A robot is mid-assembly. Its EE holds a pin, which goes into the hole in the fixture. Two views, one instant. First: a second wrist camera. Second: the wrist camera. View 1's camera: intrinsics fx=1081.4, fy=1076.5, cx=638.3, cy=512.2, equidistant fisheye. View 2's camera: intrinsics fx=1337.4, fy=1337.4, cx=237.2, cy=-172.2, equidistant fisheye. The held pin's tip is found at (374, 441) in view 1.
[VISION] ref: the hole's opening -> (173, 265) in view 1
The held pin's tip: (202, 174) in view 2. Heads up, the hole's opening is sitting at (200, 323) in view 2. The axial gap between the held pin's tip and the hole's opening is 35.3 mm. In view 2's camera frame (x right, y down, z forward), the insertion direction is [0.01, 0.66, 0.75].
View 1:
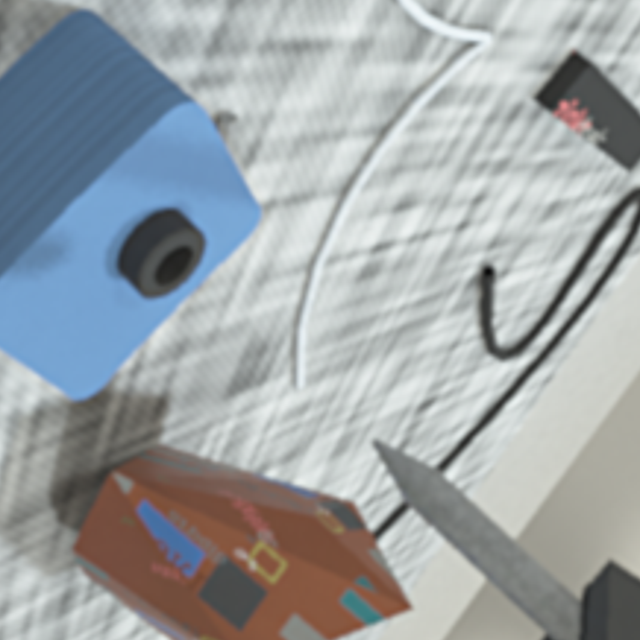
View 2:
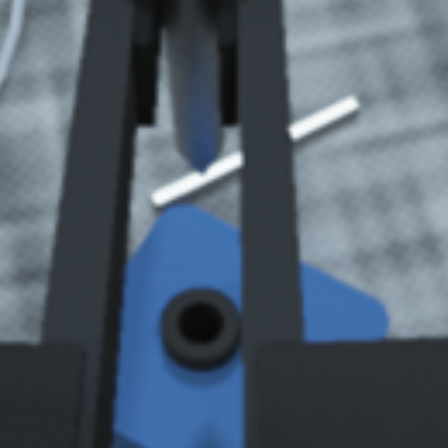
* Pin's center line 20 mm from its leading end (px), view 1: (487, 547)
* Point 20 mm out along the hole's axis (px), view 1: (270, 360)
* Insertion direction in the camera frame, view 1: [-0.74, -0.67, 0.08]
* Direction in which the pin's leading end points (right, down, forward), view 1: [-0.74, -0.67, 0.08]
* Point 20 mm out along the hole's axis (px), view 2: (195, 270)
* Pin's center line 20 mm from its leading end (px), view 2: (196, 93)
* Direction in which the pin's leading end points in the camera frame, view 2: [0.01, 0.66, 0.75]
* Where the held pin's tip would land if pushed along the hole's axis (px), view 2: (210, 281)
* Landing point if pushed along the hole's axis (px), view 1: (199, 273)
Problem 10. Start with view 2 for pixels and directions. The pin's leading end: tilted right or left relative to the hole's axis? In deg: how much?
0 degrees
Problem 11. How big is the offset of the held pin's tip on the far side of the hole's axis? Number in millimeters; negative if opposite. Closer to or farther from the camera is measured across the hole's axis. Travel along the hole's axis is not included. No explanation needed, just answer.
6.3
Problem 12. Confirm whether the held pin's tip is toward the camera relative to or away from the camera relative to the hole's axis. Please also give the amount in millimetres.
6.3 mm away
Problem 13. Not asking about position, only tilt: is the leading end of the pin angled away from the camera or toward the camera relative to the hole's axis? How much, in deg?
0 degrees
